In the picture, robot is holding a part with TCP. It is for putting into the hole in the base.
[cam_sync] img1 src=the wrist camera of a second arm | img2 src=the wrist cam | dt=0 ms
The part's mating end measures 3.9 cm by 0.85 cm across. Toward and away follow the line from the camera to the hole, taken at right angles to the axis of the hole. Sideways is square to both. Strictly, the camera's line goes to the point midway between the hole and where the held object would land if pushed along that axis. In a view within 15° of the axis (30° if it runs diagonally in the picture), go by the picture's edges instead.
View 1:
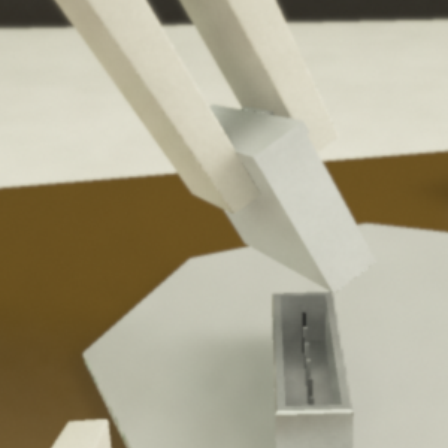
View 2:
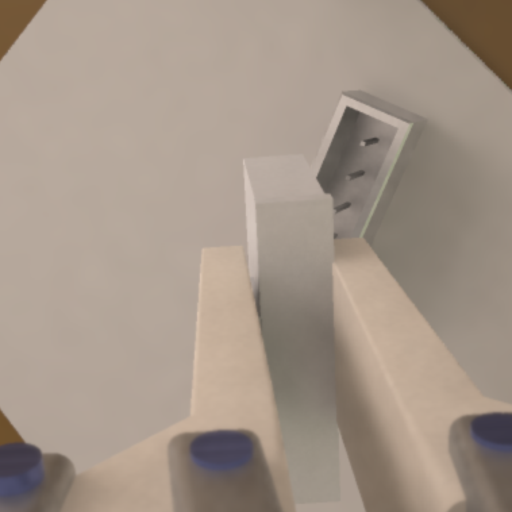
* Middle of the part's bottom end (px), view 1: [304, 252]
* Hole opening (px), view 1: [307, 344]
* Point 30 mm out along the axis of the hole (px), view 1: [306, 181]
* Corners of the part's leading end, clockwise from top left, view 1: [246, 244], [280, 219], [377, 262], [334, 294]
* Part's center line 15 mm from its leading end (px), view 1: [262, 182]
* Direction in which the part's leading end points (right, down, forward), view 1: [0.50, 0.74, 0.46]
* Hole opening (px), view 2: [323, 229]
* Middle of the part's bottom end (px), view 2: [278, 282]
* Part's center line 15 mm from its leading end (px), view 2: [289, 323]
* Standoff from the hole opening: 14.9 mm
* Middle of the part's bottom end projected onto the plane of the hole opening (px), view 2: [309, 264]
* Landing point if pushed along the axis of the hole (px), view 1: [305, 327]
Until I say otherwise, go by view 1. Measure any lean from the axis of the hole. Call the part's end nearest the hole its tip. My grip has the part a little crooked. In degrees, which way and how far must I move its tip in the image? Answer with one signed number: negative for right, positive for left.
27°
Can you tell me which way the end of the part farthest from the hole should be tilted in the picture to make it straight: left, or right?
Right
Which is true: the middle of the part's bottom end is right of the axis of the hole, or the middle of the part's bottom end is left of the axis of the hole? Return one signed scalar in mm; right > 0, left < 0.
-0.4
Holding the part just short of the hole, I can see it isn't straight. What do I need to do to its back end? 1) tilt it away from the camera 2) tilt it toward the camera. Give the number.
1
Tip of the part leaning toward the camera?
No
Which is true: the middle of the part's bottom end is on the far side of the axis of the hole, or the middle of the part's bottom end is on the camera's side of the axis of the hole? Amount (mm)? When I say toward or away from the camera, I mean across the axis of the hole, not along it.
6.4 mm to the far side
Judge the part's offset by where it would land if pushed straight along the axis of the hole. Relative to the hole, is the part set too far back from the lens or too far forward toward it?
Too far back from the lens, 6.4 mm.
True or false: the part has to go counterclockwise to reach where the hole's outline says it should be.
False.
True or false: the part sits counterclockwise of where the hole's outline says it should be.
True.
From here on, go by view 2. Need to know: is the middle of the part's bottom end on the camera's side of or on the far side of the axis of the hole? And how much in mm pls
5.1 mm to the far side
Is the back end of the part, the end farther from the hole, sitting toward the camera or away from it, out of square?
Toward the camera
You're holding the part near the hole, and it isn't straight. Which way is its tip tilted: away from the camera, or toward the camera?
away
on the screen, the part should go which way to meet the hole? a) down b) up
b
